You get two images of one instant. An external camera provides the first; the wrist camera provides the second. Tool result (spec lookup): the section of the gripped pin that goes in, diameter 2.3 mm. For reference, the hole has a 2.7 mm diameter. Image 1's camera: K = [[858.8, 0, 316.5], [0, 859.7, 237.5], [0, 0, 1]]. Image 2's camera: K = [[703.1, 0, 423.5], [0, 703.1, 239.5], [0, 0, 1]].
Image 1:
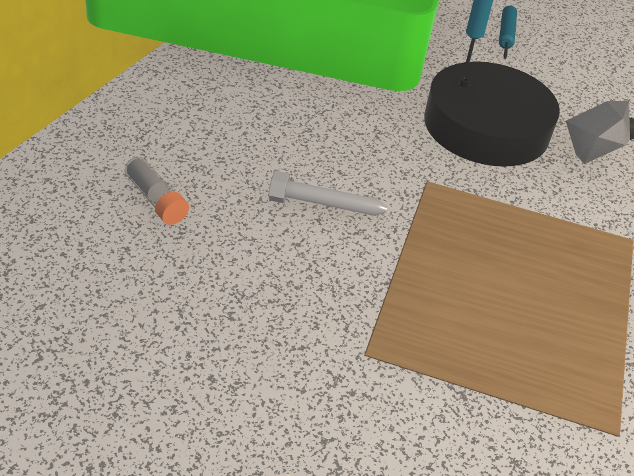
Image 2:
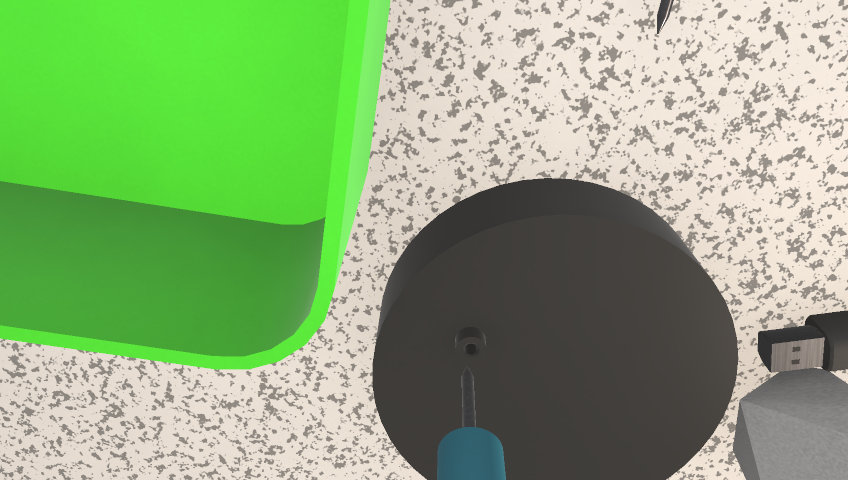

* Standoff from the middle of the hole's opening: 8 mm
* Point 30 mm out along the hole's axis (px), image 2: (478, 450)
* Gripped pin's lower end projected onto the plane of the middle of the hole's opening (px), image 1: (463, 78)
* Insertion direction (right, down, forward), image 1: [-0.10, 0.71, 0.69]
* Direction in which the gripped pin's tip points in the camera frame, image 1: [-0.09, 0.70, 0.71]

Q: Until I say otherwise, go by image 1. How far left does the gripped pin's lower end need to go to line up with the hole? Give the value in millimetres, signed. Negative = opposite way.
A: -1
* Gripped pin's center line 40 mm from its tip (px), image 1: (481, 8)
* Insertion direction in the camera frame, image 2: [0.02, -0.42, 0.91]
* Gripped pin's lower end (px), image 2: (467, 366)

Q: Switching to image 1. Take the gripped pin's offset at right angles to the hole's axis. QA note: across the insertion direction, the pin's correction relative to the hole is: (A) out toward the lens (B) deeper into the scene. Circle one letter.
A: A

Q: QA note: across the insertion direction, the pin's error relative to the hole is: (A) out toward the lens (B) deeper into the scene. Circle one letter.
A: B

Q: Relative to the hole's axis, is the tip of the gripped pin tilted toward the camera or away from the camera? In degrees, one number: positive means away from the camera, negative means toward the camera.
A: 1
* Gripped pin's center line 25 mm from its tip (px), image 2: (470, 457)
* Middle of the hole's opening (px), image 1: (465, 79)
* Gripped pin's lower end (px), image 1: (466, 67)
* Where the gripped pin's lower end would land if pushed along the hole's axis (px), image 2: (465, 344)
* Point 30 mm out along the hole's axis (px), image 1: (477, 36)

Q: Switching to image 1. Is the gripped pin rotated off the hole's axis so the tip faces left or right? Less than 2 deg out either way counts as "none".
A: none
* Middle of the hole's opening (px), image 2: (471, 350)
